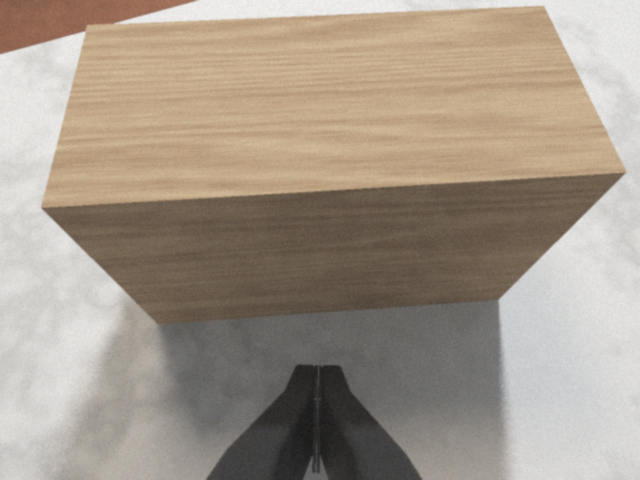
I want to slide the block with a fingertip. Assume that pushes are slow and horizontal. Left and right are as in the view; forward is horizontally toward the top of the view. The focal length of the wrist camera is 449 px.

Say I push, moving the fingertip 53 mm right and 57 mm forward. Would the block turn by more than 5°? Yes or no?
Yes

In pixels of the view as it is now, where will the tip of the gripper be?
(463, 231)

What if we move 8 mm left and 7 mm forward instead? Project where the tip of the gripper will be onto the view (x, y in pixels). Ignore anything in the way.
(291, 372)
